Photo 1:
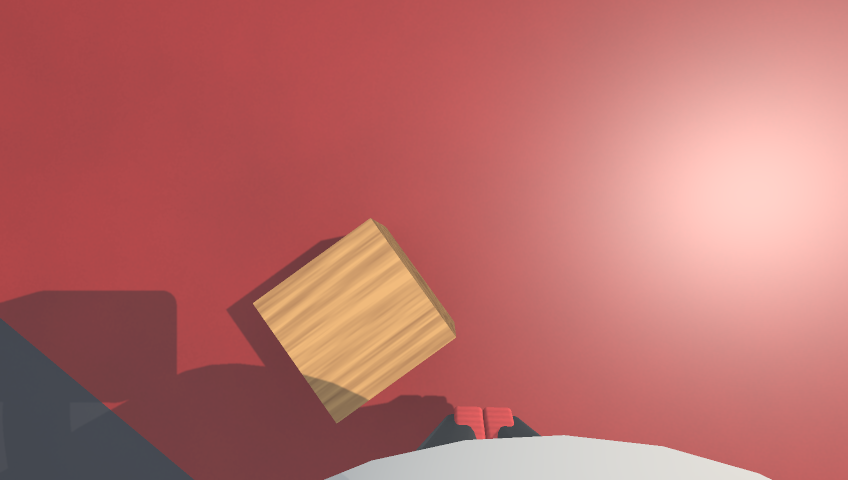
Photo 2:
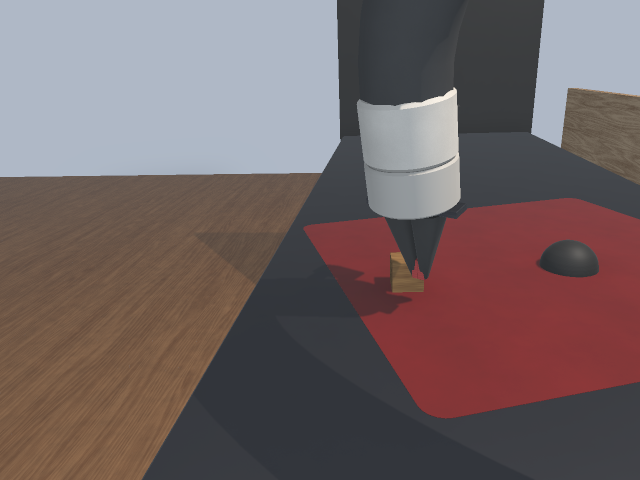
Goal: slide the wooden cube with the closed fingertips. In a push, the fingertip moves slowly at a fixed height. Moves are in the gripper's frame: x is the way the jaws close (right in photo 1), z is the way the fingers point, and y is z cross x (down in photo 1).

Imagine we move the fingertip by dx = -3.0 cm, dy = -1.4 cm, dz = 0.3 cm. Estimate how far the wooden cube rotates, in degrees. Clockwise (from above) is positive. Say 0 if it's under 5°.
37
